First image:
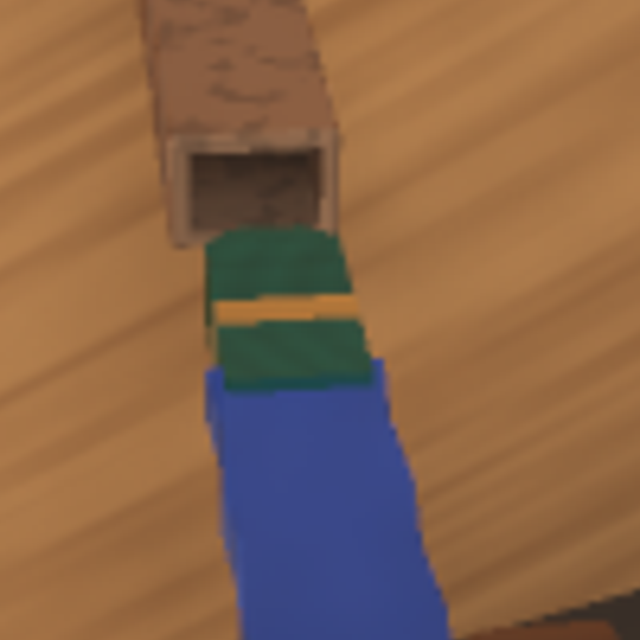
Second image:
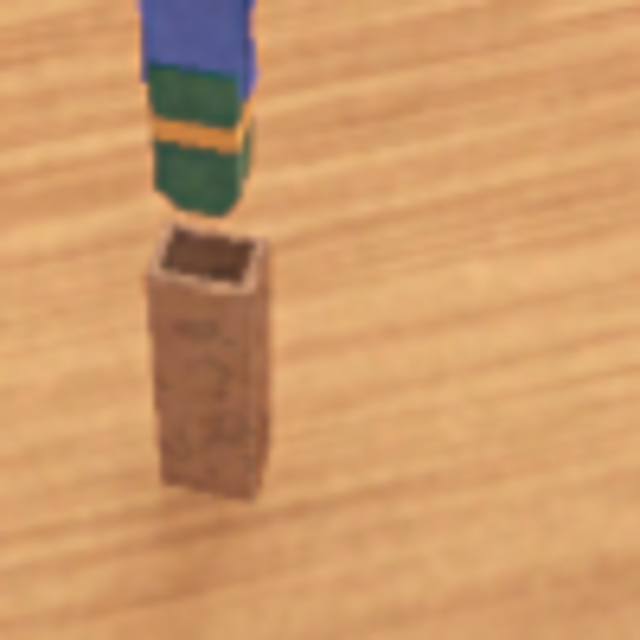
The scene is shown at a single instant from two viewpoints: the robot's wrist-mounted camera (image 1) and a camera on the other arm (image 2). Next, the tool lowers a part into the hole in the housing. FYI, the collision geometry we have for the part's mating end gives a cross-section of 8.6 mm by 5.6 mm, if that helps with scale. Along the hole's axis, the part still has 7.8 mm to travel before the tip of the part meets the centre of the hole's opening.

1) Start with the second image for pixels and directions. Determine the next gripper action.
It's lined up and straight, so slide it straight in.
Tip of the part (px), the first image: [266, 247]
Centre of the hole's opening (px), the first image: [255, 191]
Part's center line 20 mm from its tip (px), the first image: [298, 411]
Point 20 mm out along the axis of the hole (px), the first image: [285, 343]
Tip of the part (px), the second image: [205, 205]
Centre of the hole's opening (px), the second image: [207, 256]
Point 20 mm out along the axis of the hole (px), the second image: [201, 119]
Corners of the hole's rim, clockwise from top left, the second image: [173, 227], [256, 243], [242, 285], [157, 269]
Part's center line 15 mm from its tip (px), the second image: [200, 98]
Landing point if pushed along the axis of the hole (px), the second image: [207, 256]
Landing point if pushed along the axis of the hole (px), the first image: [255, 191]
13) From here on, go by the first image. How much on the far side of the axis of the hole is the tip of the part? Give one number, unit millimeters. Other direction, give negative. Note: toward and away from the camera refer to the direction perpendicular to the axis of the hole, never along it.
0.0
